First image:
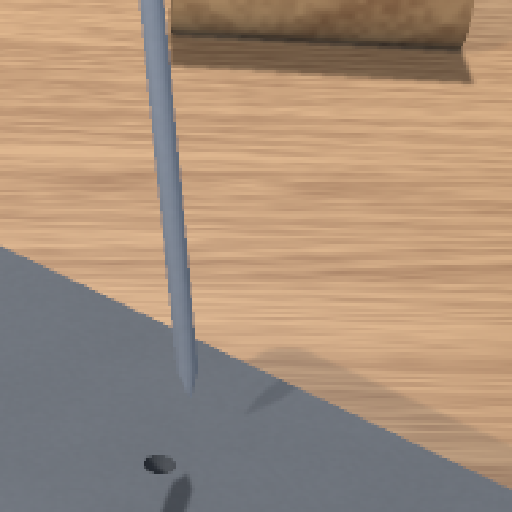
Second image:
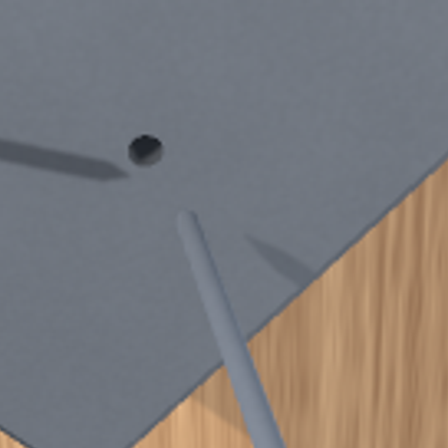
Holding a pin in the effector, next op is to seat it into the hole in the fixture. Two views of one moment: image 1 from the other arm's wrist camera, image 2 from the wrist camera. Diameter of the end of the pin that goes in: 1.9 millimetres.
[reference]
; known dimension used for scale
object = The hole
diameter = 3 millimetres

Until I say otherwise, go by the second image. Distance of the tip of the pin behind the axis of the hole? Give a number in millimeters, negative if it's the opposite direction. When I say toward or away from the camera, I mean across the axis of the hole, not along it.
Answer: 2.7
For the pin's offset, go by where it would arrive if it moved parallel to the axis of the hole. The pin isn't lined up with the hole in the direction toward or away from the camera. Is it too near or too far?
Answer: Too far
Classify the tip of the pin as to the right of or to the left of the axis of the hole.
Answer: right
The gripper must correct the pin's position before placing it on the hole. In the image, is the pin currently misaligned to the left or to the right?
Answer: To the right
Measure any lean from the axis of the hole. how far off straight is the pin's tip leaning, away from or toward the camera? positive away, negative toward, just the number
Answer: +9°
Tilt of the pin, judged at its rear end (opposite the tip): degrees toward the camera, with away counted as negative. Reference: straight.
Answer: 9°
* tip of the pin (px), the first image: [190, 397]
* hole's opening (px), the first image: [159, 464]
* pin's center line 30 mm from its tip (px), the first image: [158, 72]
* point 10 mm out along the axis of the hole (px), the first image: [168, 370]
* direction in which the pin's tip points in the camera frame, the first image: [0.12, 0.83, 0.54]
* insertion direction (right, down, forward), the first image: [-0.04, 0.80, 0.60]
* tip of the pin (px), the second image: [182, 209]
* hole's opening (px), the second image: [145, 151]
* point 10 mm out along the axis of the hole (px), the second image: [151, 213]
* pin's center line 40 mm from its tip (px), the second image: [264, 432]
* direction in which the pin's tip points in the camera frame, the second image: [-0.07, -0.50, 0.86]
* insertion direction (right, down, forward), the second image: [0.00, -0.64, 0.77]
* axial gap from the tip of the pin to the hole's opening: 5.5 mm
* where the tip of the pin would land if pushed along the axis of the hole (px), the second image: [178, 175]
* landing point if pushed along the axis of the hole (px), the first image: [184, 447]
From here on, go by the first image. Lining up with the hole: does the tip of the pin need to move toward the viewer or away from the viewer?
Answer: toward
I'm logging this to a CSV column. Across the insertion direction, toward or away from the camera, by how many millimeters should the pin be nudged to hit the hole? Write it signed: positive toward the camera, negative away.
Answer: 3.1
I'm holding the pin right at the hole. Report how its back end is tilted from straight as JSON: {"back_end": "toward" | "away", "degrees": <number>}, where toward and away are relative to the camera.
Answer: {"back_end": "away", "degrees": 3}
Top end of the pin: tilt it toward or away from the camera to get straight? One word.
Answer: toward
